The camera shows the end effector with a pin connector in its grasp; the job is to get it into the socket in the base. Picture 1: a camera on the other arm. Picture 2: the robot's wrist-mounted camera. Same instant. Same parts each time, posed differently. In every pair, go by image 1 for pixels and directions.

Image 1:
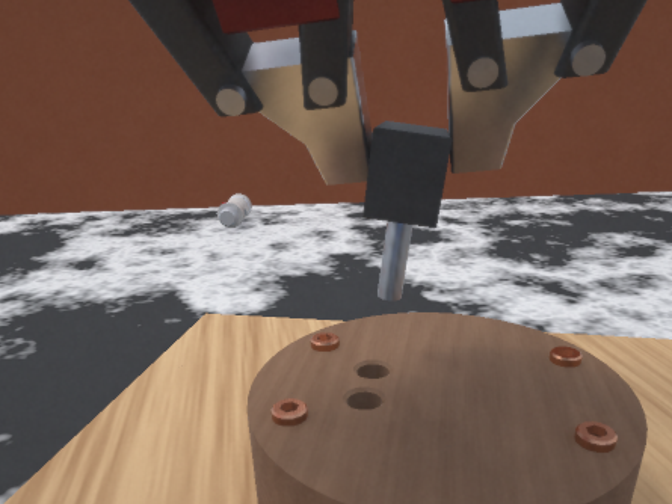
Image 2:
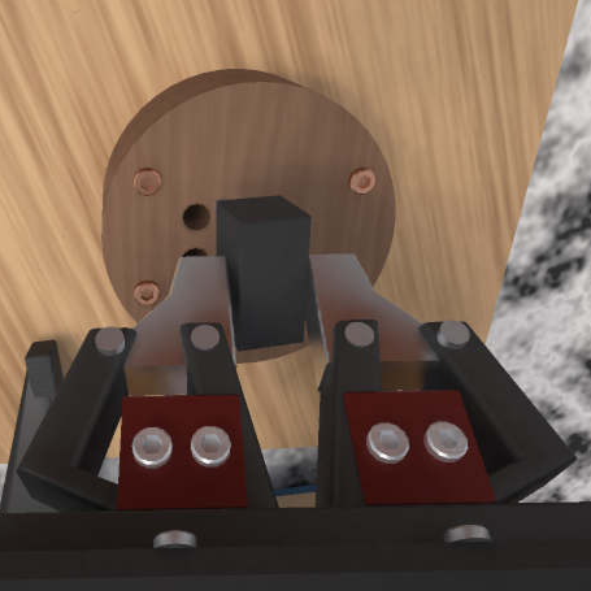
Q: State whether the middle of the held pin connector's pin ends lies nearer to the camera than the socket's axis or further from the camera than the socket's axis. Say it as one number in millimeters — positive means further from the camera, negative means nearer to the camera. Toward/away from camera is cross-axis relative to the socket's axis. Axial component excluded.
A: 8.2

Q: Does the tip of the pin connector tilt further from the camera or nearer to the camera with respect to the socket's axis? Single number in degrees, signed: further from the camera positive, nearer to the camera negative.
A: -1

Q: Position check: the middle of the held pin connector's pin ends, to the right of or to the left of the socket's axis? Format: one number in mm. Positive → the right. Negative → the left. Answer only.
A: 4.5

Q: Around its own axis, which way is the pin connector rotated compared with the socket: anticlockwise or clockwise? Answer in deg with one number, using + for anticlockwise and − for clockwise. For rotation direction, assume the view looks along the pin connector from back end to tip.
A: 3

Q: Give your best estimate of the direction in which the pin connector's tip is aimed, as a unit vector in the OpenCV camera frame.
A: [-0.12, 0.90, 0.41]

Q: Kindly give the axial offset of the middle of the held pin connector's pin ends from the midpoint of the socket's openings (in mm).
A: 18.1 mm

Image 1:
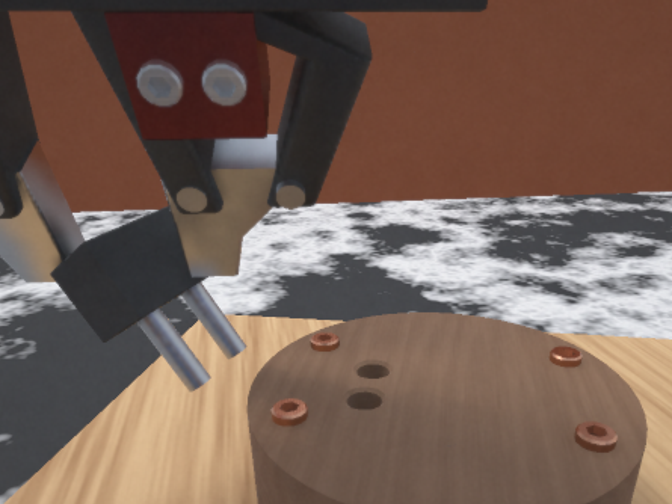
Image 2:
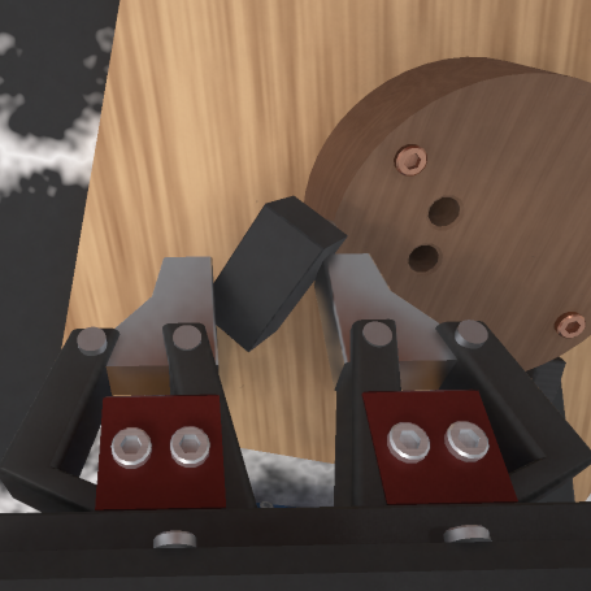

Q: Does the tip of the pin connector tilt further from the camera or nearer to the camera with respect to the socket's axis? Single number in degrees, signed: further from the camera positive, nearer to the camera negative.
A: -15

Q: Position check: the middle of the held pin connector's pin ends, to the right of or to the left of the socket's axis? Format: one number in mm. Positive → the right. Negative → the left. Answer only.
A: -29.6

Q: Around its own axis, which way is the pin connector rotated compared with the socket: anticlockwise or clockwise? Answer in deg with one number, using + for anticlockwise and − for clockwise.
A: -16

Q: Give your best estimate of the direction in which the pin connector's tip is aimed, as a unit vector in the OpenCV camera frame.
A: [0.53, 0.82, 0.23]

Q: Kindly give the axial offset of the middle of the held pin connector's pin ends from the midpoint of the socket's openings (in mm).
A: 5.5 mm

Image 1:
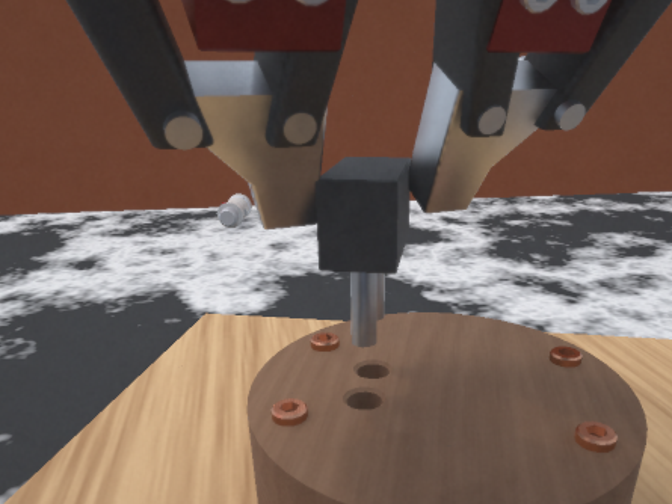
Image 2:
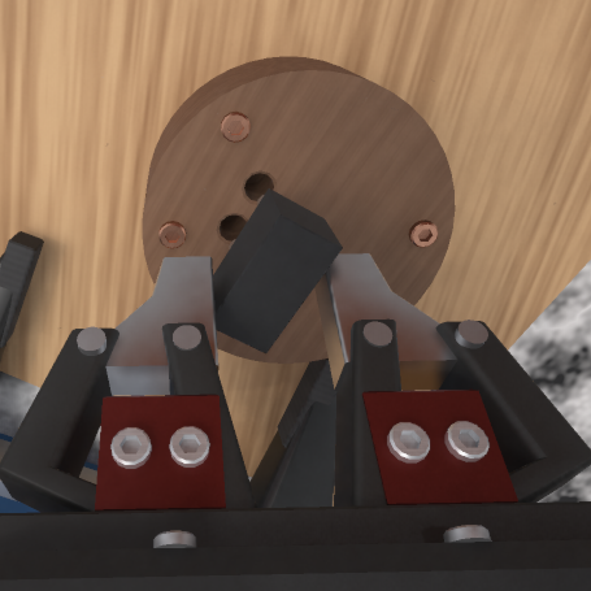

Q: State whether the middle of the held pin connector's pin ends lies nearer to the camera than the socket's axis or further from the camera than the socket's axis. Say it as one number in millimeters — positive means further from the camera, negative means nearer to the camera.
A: 0.3

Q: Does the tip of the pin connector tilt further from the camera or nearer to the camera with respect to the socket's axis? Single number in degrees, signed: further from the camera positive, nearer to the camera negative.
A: 1

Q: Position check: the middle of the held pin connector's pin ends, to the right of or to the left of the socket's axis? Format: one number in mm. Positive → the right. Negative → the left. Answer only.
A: 0.1

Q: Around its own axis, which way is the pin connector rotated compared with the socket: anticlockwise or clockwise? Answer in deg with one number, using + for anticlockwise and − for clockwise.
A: 0

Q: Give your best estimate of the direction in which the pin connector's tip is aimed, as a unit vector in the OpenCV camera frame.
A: [0.01, 0.90, 0.43]

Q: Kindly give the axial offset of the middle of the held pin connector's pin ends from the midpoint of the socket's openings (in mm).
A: 12.2 mm
